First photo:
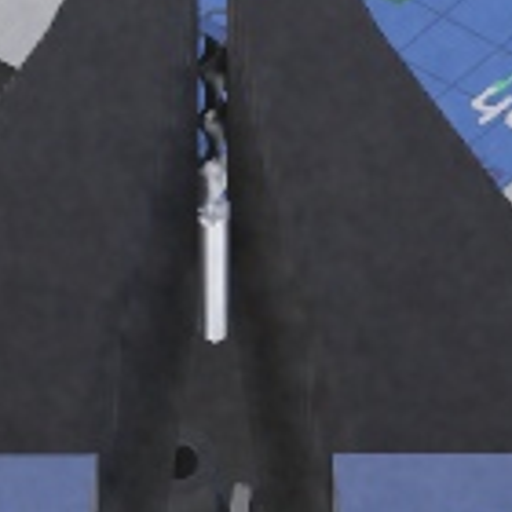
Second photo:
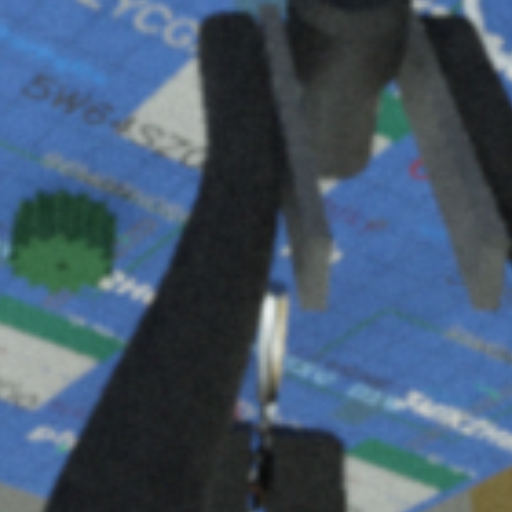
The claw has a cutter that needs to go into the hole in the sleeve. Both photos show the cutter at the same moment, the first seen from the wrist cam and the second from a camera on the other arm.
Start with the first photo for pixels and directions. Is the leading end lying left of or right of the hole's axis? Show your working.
Leading end at (214, 329), hole at (178, 459)
Gap along the axis ≈ 28.2 mm
Pushed straight in, it lands at (214, 458)
Its miss has a component of 36.1 px right
Scale that way ≈ 8.53 px/mm
Offset = 36.1 / 8.53 = 4.2 mm
=> right
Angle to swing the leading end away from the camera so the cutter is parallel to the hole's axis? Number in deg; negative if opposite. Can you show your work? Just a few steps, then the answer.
If it were straight, the cutter would be seen about 32° from end-on
It's seen about 29° from end-on
Its tail end leans 32 - 29 = 3° towards the camera, so its leading end points away from the camera
=> -3
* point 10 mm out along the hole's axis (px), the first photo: (177, 417)
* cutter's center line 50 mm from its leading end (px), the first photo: (212, 32)
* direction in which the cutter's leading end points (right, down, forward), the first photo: [0.00, 0.64, 0.77]
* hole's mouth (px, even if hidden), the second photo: (330, 145)
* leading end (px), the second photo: (276, 289)
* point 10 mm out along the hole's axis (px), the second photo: (323, 201)
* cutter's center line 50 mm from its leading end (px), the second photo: (256, 505)
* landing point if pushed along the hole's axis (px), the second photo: (290, 141)
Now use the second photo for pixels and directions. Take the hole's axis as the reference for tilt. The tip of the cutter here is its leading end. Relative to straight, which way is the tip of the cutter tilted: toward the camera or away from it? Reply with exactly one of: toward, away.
away
